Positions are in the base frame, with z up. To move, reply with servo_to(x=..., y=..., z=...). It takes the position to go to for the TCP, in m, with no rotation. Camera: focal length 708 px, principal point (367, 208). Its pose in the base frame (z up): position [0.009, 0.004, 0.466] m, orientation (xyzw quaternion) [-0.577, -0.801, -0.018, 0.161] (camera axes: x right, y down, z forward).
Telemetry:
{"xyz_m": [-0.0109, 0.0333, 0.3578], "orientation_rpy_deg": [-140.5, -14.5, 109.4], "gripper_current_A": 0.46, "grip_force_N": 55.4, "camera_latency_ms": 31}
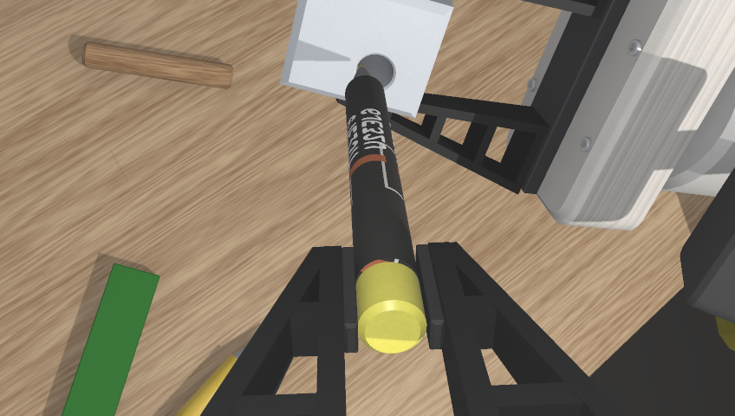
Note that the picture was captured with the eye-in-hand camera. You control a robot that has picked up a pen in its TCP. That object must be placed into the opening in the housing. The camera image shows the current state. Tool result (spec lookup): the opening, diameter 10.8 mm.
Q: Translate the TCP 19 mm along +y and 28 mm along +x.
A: servo_to(x=0.0171, y=0.0523, z=0.3578)
